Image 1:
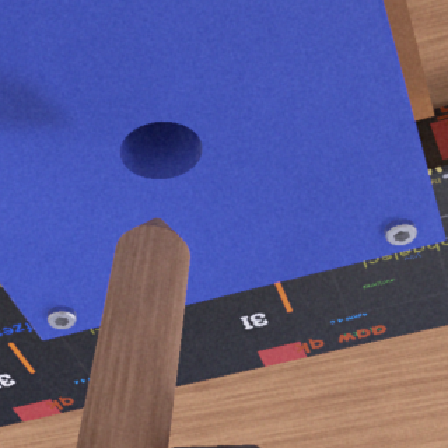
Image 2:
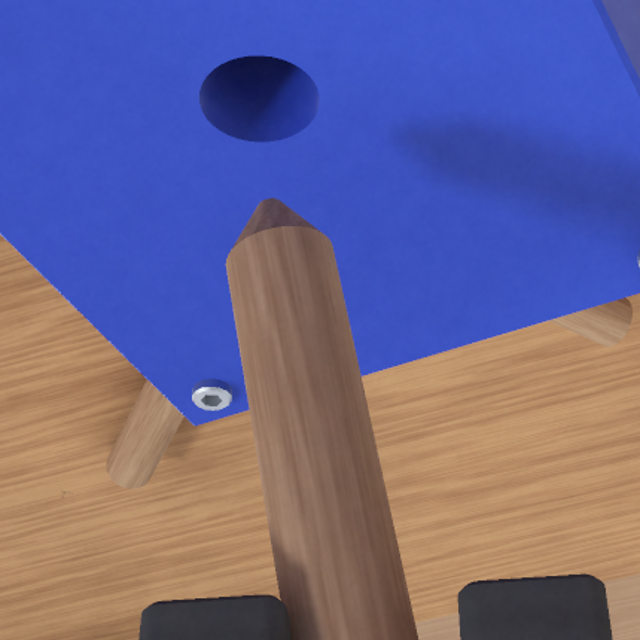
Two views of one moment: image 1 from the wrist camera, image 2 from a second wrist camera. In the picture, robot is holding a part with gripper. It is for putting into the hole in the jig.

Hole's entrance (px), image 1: (161, 151)
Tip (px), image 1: (157, 224)
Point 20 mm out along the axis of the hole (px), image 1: (172, 281)
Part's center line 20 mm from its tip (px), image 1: (136, 356)
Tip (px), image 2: (269, 205)
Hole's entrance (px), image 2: (259, 100)
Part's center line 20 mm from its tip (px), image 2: (312, 430)
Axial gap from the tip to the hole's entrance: 1.20 cm
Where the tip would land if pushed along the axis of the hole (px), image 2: (273, 101)
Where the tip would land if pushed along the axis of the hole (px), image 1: (151, 150)

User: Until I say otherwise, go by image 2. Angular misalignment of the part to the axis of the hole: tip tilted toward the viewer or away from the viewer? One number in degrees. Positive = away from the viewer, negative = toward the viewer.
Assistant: -6

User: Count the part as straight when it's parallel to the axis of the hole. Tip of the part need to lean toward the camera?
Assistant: No

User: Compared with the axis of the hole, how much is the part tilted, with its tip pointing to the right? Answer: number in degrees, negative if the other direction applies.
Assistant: -11

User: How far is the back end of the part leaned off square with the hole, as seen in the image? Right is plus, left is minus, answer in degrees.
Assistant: 11°

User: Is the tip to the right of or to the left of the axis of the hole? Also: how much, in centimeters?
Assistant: 0.12 cm right

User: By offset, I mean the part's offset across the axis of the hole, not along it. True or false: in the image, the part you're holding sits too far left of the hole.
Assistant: False

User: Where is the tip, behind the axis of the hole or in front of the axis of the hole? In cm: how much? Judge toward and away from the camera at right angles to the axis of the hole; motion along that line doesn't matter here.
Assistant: 0.00 cm

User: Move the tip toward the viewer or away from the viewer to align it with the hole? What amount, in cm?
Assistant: 0.00 cm

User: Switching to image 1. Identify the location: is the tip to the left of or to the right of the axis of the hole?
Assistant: Left

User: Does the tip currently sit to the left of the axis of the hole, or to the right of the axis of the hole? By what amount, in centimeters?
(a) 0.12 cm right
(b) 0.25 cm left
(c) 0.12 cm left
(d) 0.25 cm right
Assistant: c
